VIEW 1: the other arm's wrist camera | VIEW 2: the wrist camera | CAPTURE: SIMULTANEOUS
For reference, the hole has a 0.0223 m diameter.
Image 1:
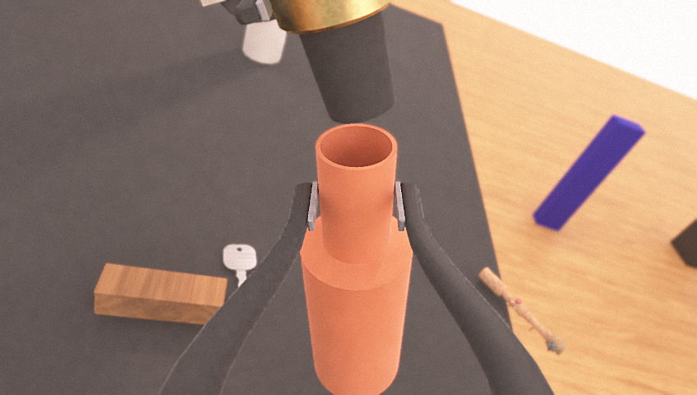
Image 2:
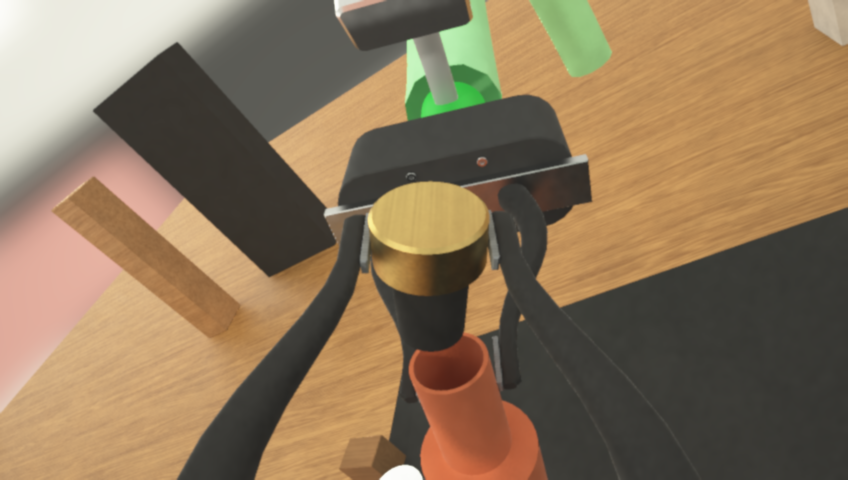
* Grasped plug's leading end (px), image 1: [361, 105]
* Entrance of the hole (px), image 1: [356, 145]
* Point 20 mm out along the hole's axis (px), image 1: [356, 85]
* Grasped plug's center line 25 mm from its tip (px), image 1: [338, 16]
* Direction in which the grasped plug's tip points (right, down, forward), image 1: [0.24, 0.78, 0.58]
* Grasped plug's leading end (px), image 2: [431, 325]
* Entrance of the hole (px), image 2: [448, 361]
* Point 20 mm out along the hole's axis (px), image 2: [431, 314]
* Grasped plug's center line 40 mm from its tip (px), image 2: [428, 216]
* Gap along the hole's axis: 14.4 mm
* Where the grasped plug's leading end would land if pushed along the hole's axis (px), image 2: [443, 358]
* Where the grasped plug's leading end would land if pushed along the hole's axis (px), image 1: [361, 147]
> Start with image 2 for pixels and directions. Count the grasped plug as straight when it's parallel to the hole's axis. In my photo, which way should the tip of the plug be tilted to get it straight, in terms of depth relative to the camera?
Toward the camera
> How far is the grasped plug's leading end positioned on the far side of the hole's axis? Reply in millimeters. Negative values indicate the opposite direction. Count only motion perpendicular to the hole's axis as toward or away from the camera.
1.6
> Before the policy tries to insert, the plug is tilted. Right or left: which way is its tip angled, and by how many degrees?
Left, 12 degrees
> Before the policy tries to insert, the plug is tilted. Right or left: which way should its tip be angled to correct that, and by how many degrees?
Right, 12 degrees
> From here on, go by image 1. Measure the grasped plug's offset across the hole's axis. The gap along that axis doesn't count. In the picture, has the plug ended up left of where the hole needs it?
No
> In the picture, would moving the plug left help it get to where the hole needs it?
Yes
